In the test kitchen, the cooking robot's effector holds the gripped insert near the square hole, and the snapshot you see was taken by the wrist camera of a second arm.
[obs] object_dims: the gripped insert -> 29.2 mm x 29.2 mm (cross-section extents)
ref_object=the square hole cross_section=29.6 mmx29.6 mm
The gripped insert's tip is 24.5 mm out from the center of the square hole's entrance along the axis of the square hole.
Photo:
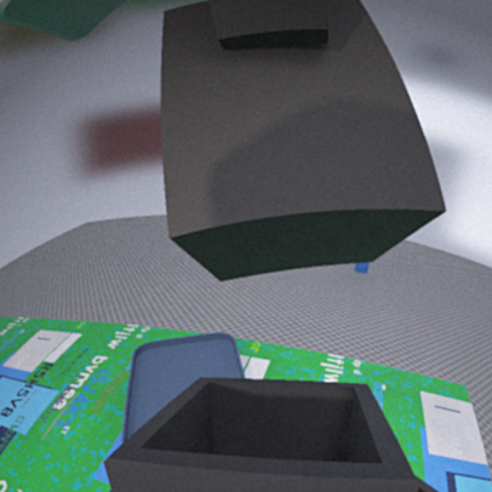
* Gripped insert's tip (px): [303, 249]
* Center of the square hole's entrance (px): [270, 410]
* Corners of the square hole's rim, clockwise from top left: [140, 448], [209, 381], [353, 387], [382, 463]
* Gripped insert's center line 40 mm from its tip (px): [266, 62]
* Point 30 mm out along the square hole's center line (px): [272, 212]
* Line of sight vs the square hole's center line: 68.6°
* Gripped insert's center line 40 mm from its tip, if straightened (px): [306, 43]
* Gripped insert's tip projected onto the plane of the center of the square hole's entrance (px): [299, 410]

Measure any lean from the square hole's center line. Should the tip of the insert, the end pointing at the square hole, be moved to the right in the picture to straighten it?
No

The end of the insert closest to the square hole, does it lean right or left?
It leans right.

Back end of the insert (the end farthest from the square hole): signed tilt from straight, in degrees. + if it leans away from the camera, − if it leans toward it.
7.4°

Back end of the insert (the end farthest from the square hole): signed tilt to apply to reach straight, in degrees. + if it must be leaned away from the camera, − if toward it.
-7.4°

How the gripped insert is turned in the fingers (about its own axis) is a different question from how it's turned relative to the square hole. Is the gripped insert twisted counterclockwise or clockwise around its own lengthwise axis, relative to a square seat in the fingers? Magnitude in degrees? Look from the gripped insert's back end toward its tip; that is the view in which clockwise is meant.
Counterclockwise, 9.7°

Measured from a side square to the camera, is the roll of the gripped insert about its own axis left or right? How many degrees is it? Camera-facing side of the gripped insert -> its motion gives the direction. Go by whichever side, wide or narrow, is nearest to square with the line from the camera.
Right, 6.9°

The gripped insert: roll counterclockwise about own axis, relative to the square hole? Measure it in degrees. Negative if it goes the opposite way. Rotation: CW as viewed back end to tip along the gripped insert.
6.8
